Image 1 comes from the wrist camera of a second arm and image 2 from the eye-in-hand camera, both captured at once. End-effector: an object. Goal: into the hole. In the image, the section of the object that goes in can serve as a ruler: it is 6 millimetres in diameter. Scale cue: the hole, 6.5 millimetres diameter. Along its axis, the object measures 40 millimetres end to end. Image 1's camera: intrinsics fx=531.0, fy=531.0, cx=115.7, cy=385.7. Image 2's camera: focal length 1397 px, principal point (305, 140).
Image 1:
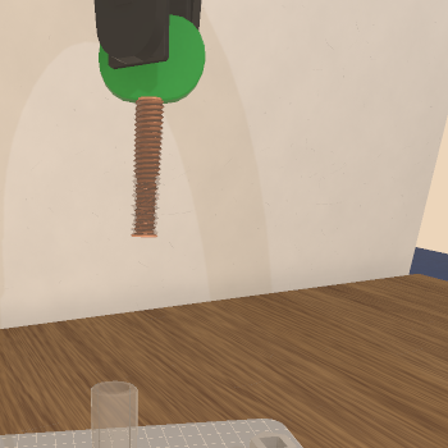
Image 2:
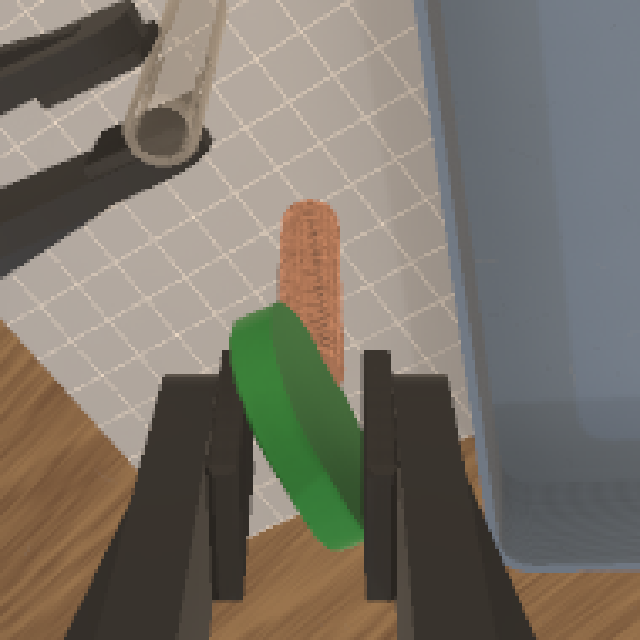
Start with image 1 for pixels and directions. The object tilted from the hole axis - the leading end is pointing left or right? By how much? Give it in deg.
left, 2.1°
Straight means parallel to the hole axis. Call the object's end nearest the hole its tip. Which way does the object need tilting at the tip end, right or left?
Right
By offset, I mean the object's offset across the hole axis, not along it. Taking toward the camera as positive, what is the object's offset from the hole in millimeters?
-17 mm
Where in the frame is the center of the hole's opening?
(114, 387)
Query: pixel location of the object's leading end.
(144, 236)
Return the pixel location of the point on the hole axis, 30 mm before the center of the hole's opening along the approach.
(112, 230)
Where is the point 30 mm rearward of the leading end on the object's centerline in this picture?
(150, 77)
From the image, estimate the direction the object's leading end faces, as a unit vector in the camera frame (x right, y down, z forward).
[-0.03, 0.95, 0.31]
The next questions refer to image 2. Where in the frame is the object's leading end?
(310, 224)
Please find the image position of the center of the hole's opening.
(161, 132)
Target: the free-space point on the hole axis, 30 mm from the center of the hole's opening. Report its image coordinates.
(127, 249)
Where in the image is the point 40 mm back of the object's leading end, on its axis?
(307, 484)
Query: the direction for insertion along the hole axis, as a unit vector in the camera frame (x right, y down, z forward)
[0.02, -0.39, 0.92]
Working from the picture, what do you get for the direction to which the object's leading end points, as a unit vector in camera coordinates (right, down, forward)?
[0.01, -0.42, 0.91]
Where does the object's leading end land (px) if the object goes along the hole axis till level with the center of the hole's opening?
(313, 117)
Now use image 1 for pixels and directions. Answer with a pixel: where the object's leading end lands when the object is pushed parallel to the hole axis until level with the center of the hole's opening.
(143, 364)
